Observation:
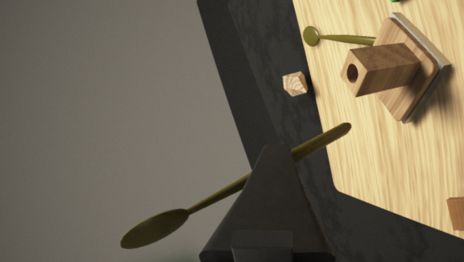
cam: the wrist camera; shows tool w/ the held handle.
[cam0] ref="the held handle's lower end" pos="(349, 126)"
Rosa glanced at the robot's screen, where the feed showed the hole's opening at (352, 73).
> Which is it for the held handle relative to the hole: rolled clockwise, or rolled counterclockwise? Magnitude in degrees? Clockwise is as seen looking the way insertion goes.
Unclear from this view: somewhere between 16 deg clockwise and 15 deg counterclockwise. A closer look or another angle would help.
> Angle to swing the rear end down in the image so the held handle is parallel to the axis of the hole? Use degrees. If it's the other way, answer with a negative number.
-10
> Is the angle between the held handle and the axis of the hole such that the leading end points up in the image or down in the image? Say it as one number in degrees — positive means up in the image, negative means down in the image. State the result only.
10
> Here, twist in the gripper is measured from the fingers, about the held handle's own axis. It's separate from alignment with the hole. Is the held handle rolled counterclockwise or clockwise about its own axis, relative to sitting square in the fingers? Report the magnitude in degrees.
Unclear from this view: probably between 24 deg clockwise and 7 deg counterclockwise. A closer look or another angle would help.
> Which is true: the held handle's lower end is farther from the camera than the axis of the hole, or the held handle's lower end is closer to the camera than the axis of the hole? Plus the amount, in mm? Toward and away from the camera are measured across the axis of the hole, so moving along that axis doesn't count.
closer, 9 mm
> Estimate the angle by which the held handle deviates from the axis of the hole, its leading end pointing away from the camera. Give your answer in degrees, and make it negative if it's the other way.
2
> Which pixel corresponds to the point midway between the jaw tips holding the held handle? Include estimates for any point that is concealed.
(277, 160)
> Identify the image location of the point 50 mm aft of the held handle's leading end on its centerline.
(283, 161)
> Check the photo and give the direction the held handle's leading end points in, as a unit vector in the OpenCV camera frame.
[0.83, -0.43, 0.36]
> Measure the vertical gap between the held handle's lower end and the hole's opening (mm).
19 mm
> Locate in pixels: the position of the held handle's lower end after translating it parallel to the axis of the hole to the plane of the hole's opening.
(372, 119)
